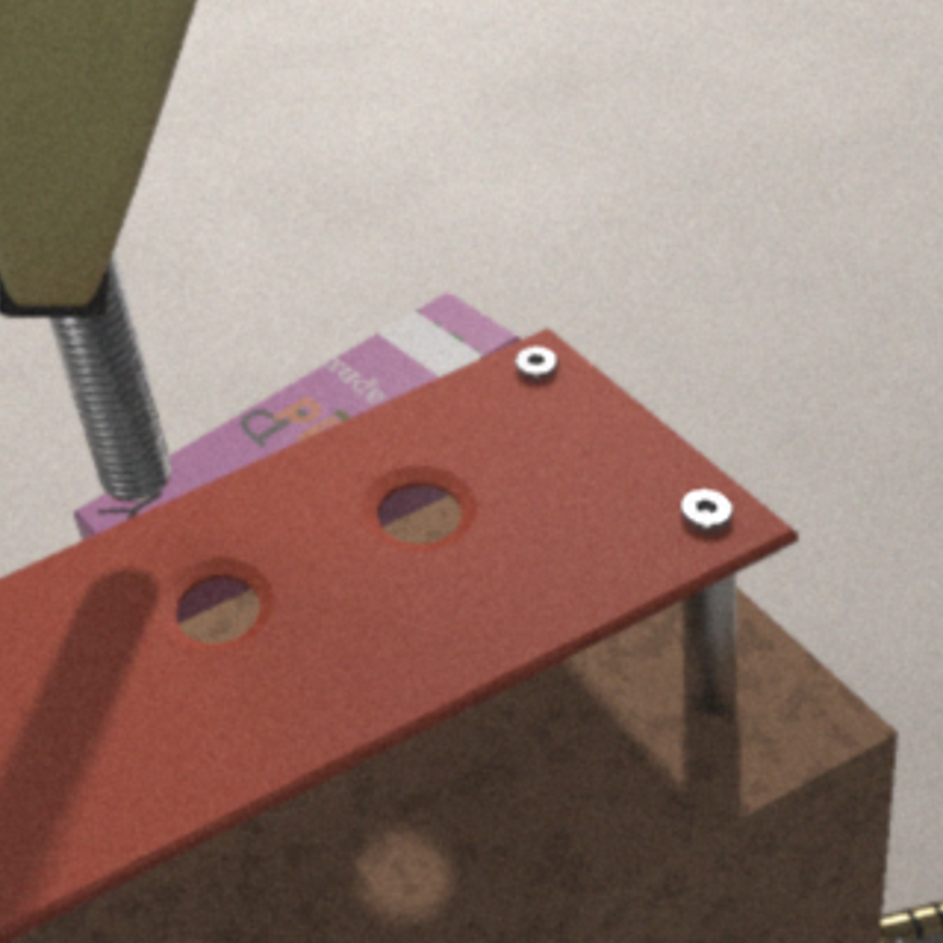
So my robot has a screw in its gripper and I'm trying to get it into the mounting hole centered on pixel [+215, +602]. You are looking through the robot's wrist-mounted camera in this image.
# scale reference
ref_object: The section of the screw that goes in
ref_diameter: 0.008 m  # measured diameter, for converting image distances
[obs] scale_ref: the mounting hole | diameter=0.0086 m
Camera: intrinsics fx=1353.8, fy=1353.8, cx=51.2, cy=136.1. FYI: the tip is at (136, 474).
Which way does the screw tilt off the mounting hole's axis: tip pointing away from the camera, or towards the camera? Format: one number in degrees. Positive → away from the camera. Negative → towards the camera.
+4.7
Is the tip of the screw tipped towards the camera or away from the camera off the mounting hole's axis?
Away
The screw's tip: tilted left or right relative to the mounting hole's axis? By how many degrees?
Left, 0.6 degrees
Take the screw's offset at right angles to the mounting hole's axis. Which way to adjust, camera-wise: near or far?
Near.
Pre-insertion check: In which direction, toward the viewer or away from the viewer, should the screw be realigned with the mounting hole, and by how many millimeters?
Toward the viewer, 11.4 mm
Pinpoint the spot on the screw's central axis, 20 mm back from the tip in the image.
(96, 337)
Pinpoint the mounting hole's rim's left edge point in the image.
(175, 614)
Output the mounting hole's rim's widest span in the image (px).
84 px
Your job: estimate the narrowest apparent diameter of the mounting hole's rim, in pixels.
67 px
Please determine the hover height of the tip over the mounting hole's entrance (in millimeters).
8.7 mm
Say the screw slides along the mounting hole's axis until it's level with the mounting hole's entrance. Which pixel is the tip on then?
(153, 532)
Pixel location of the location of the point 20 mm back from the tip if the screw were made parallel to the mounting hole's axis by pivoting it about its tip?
(91, 327)
